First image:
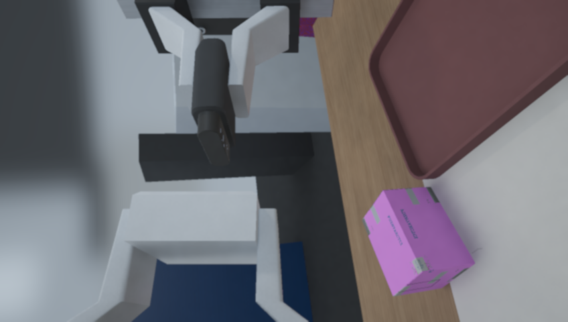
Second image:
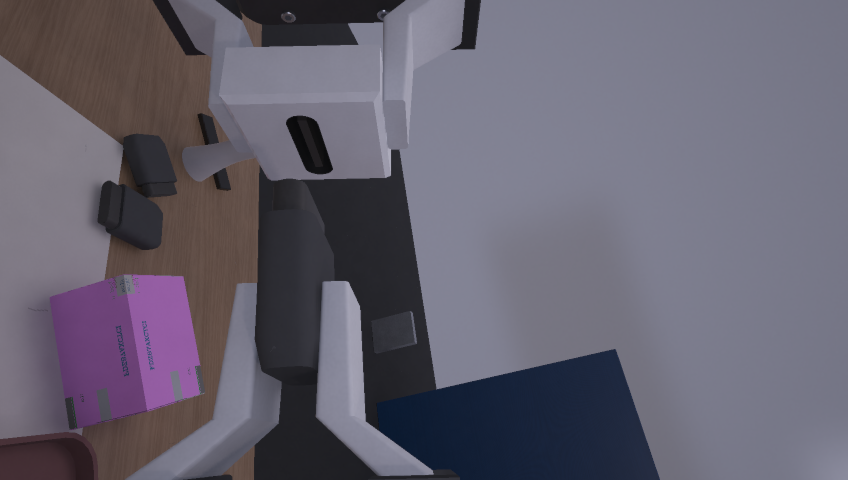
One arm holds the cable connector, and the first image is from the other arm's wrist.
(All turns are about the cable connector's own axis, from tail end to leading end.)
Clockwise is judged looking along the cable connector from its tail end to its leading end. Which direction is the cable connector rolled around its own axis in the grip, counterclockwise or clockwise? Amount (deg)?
0 deg
